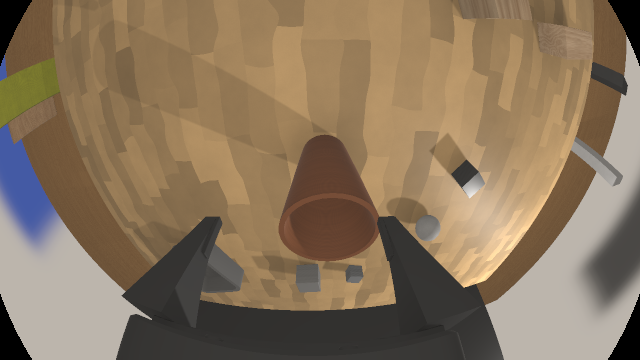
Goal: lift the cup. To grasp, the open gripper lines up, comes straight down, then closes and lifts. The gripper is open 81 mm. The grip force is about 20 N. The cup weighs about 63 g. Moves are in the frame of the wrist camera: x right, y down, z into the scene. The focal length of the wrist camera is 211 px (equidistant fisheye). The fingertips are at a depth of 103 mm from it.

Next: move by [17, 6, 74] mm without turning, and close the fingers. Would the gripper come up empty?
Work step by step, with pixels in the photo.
Open fingertips: [278, 212] and [373, 210]
Their height above the table: 68 mm
Way in: clear.
The fingers overlap it by 39 mm from their tips.
Width at the pads: 59 mm
Once gripped, the pads press on it about 20° from head-on.
Weight: about 63 g
Center of mass: [326, 184], 17 mm horizontally from the middle of where it's gripped
The pads can hold that.
Answer: No

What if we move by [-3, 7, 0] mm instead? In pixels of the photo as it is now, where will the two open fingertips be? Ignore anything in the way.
[218, 232] and [371, 233]

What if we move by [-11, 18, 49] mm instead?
[238, 230] and [344, 231]

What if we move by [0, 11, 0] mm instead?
[223, 238] and [376, 239]

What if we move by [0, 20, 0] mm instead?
[224, 254] and [375, 255]

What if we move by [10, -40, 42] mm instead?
[259, 152] and [374, 151]

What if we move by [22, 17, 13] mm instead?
[268, 246] and [405, 242]

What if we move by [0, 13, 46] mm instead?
[249, 225] and [360, 225]

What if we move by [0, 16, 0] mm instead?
[223, 248] and [376, 249]
